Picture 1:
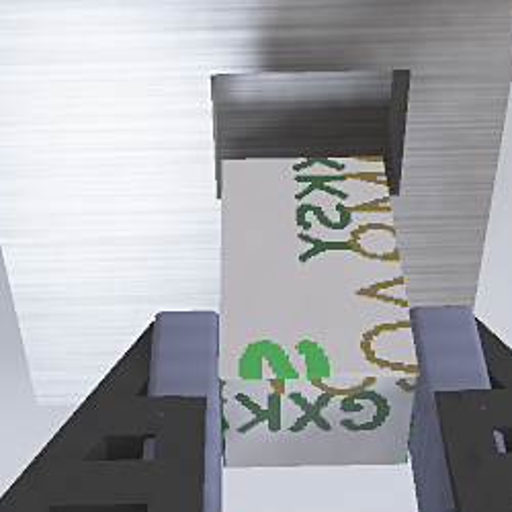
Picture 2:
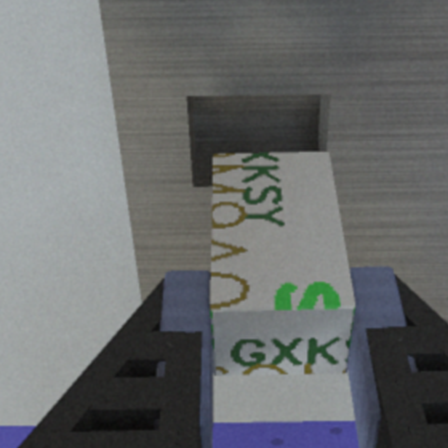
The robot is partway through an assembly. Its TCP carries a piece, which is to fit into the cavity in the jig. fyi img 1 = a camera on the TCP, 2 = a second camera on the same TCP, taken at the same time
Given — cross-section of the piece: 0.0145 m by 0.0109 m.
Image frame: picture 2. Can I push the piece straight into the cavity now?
Yes. It's lined up and straight, so guide it straight in.
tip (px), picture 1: [301, 202]
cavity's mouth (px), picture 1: [309, 137]
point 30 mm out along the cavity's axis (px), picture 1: [330, 363]
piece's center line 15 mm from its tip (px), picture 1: [309, 318]
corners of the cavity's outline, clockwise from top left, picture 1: [210, 74], [410, 69], [399, 195], [216, 199]
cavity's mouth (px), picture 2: [258, 142]
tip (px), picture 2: [270, 185]
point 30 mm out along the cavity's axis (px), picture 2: [266, 304]
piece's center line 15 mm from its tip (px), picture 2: [276, 268]
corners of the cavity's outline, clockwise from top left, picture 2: [186, 96], [331, 93], [324, 184], [192, 187]
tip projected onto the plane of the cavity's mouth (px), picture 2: [267, 140]
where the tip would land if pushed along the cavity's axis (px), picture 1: [296, 140]
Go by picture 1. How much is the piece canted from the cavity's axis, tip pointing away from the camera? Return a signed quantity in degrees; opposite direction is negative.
0
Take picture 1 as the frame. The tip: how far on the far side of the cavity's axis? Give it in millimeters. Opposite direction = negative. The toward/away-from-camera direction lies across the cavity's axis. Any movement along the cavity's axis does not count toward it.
0
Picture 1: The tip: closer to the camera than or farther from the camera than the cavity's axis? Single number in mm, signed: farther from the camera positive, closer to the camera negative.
0
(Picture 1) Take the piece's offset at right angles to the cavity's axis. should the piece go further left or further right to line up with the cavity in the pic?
further right
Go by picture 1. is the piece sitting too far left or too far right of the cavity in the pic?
too far left
